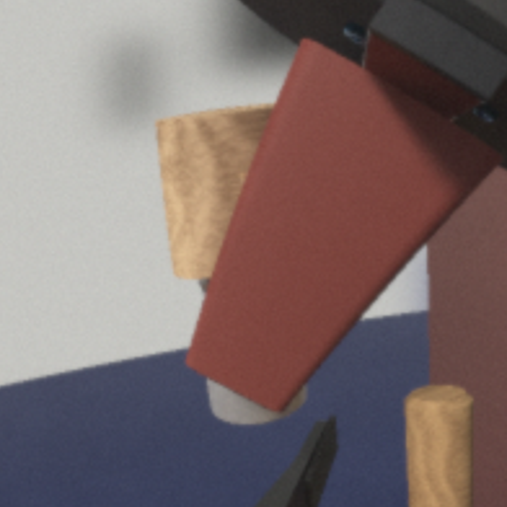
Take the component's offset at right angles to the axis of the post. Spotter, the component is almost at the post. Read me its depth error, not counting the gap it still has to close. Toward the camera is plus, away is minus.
+2.3 mm
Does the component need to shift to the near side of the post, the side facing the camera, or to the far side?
far
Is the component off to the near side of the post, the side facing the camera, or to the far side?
near
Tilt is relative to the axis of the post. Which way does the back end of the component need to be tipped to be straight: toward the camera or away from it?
The back end needs to be tipped away from the camera.
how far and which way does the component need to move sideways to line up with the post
33.3 mm right
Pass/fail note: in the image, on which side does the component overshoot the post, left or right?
Left
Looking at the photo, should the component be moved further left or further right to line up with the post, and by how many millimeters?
Further right, 33.3 mm
